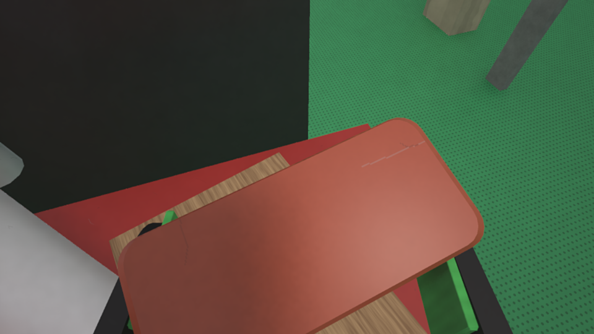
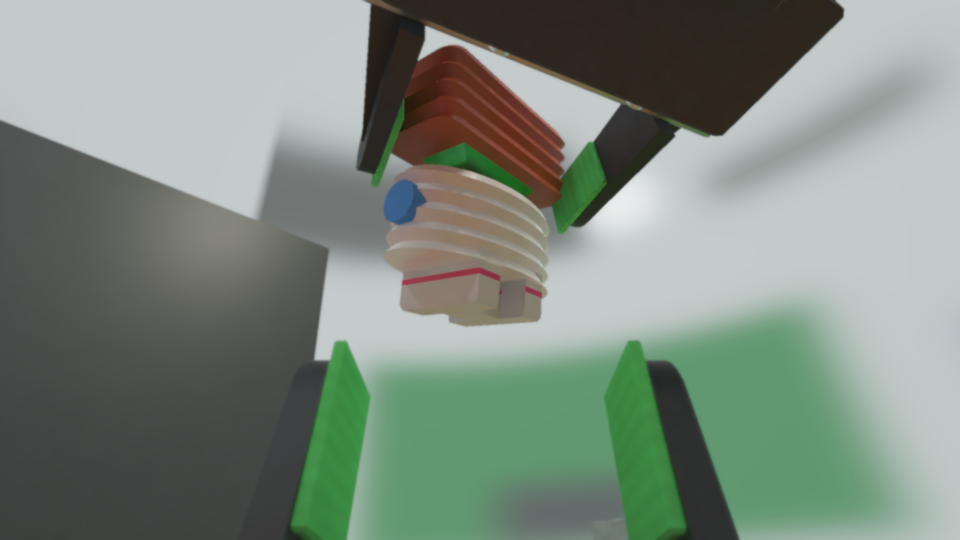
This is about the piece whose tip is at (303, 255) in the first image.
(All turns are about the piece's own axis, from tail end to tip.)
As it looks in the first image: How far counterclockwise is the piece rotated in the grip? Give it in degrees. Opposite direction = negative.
26
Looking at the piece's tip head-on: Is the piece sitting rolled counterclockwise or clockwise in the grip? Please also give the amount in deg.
Clockwise, 26 degrees
